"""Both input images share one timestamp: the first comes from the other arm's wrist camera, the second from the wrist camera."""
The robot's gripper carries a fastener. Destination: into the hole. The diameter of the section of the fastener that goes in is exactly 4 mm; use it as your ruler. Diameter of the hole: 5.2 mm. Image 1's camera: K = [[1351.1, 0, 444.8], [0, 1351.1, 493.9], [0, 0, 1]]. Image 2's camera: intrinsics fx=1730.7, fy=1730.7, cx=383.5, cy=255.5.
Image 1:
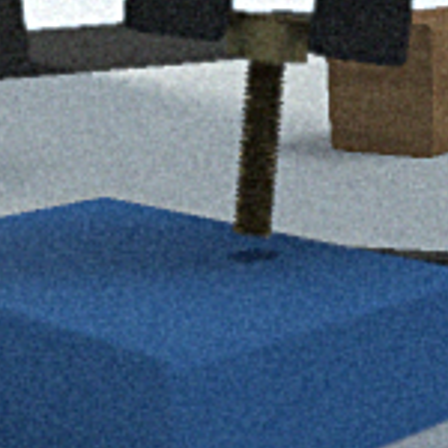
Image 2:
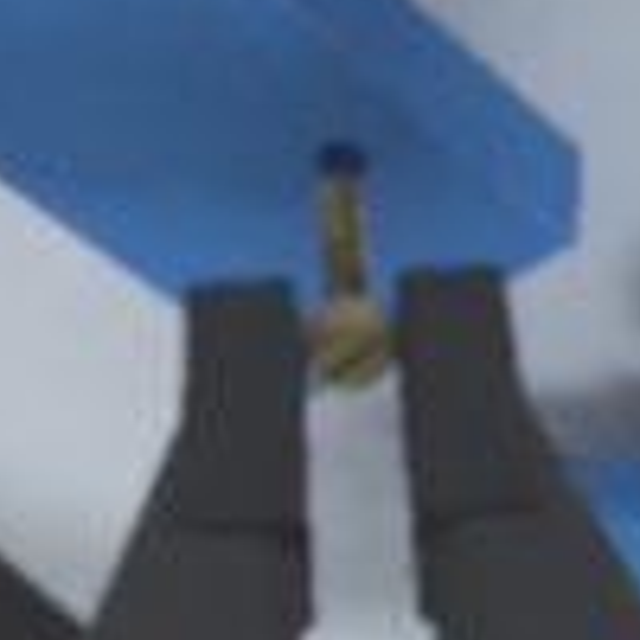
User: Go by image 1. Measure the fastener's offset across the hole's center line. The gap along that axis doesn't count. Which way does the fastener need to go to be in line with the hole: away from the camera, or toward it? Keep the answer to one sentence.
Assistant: It needs to go away from the camera.
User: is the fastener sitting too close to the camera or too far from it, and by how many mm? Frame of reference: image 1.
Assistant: too close to the camera, 1.3 mm
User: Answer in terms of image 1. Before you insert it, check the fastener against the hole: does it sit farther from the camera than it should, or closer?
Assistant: Closer
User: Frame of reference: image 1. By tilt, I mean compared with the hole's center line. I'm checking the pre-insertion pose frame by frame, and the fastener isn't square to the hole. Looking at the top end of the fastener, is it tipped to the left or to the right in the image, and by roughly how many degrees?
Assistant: To the right, about 9°
